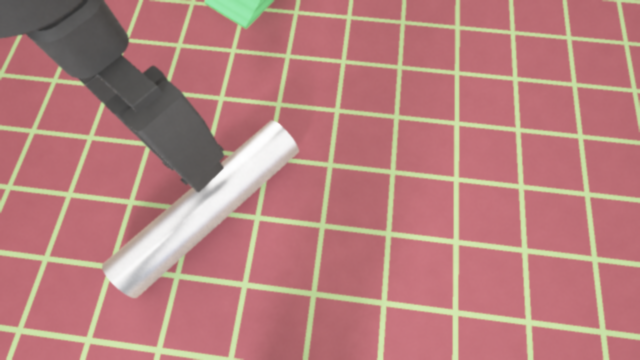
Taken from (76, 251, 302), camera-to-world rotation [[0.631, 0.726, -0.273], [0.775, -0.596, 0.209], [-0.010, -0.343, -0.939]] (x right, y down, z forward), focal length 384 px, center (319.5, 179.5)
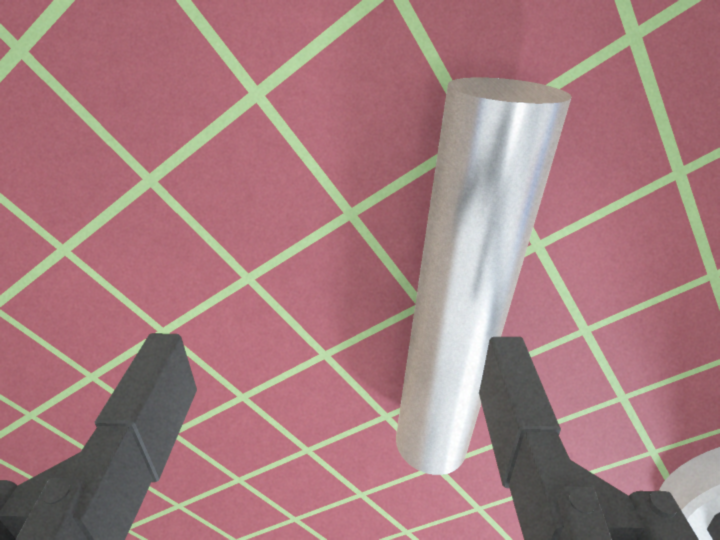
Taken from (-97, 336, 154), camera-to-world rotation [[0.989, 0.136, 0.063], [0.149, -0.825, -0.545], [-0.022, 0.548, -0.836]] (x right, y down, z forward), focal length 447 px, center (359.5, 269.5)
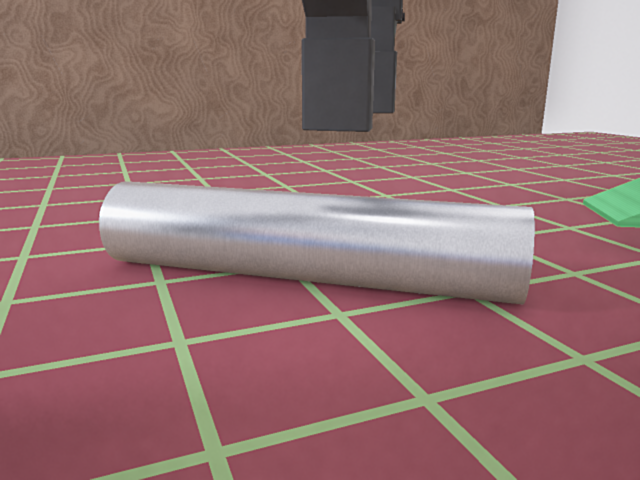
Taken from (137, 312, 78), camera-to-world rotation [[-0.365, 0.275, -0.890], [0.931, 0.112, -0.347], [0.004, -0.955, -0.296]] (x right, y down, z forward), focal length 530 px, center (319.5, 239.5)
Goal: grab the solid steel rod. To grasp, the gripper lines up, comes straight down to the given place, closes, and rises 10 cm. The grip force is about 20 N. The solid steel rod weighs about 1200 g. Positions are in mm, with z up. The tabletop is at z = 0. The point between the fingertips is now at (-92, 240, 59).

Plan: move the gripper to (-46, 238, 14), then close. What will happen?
It's held firmly, and lifts cleanly.
